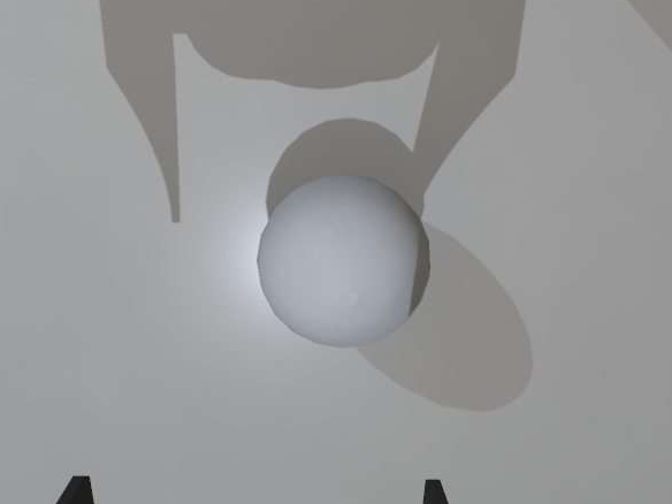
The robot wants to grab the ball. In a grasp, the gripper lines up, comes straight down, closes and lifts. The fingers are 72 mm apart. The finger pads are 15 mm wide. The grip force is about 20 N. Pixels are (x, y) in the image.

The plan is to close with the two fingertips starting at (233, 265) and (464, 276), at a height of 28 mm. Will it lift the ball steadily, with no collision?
Yes
